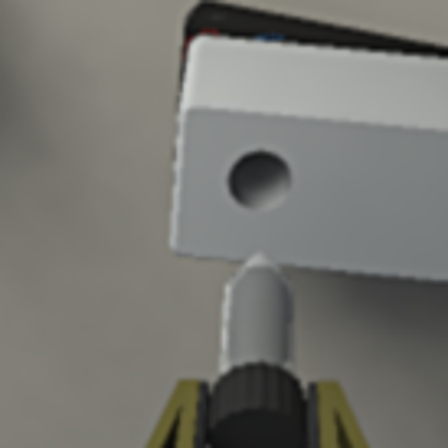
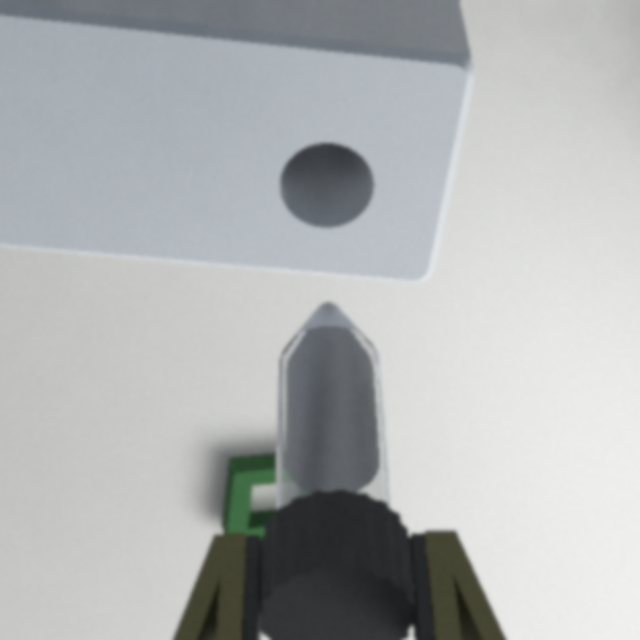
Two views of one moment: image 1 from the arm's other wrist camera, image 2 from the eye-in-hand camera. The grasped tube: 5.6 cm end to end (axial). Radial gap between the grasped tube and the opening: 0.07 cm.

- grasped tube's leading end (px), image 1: (260, 259)
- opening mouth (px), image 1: (259, 181)
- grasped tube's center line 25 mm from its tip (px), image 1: (258, 332)
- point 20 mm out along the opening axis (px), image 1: (258, 226)
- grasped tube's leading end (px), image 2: (328, 311)
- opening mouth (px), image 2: (326, 186)
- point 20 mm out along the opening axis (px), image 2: (329, 258)
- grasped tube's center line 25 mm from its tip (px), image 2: (331, 430)
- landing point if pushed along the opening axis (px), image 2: (324, 186)
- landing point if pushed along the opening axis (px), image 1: (261, 181)
